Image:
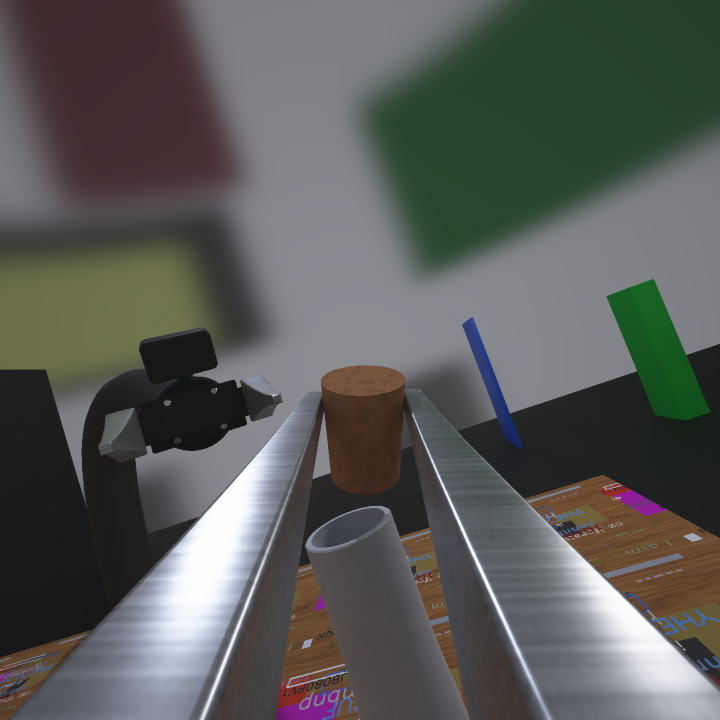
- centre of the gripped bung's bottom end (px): [365, 471]
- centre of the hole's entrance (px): [348, 526]
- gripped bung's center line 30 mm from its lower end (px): [363, 379]
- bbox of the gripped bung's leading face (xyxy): [331, 453, 399, 494]
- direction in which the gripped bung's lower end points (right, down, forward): [0.03, 0.95, 0.31]
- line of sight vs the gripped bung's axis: 55.0°
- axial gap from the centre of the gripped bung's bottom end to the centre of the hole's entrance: 12.6 mm
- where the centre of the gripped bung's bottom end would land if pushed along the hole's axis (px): [379, 512]

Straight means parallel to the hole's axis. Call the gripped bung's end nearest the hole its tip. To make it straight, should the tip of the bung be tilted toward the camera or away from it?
The tip should be tilted 24.9° toward the camera.

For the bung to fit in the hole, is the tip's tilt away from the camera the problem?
Yes

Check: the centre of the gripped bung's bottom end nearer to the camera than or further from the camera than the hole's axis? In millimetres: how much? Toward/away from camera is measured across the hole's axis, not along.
further, 1.0 mm

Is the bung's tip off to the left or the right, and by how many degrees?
The left, 14.1°

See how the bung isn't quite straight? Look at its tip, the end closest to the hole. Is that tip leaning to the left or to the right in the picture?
Left
